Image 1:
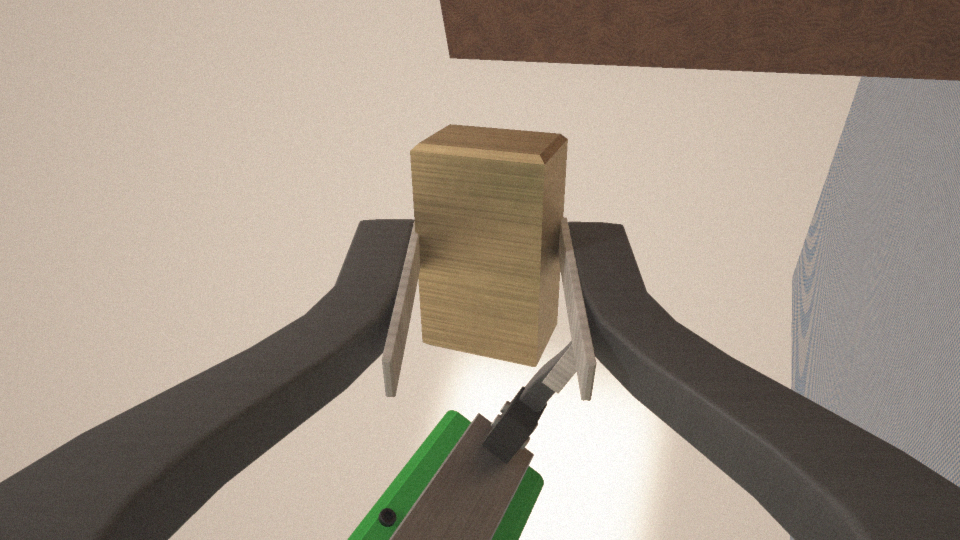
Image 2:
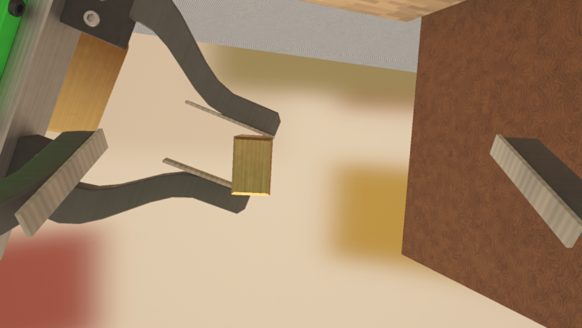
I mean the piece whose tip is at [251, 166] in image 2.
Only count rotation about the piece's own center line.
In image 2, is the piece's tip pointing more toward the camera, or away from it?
Toward

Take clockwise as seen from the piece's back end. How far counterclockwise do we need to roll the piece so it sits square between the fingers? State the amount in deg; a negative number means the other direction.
19.4

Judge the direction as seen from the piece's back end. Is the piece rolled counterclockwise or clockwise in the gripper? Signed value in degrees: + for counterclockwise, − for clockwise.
-19.4
